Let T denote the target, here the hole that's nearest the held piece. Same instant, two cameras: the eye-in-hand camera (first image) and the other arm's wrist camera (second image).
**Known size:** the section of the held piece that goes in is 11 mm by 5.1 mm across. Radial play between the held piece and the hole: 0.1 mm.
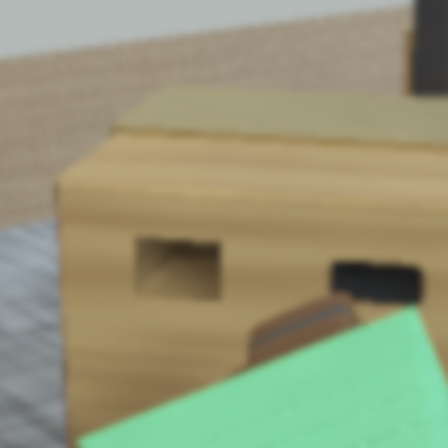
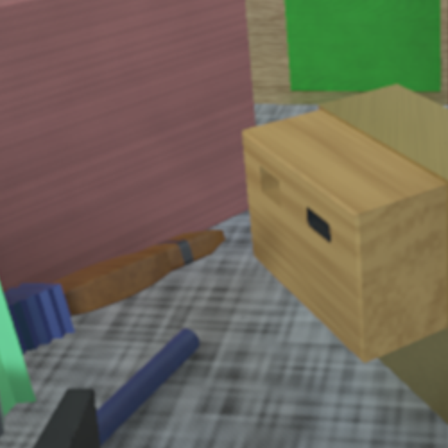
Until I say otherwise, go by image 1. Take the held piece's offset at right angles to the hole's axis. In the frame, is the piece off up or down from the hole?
up
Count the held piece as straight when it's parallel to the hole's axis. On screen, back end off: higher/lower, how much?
Higher, 2.4°
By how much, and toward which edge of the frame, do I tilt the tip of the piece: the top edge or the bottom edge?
2.4° toward the top edge
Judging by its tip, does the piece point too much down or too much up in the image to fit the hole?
down
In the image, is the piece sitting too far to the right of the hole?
No
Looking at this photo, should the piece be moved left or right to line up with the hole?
It should be moved right.
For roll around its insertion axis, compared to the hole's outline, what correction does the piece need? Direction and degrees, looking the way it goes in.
Clockwise 22.9°
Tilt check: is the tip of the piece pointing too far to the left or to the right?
left
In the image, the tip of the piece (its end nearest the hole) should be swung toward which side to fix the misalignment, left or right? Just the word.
right
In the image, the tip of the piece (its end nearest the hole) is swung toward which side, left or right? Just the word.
left
